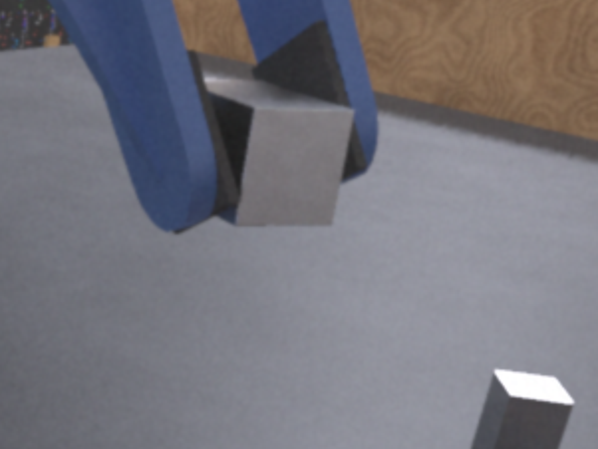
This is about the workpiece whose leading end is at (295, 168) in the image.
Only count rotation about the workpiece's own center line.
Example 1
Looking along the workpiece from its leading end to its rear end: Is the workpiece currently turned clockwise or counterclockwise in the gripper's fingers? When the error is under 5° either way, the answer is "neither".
Clockwise
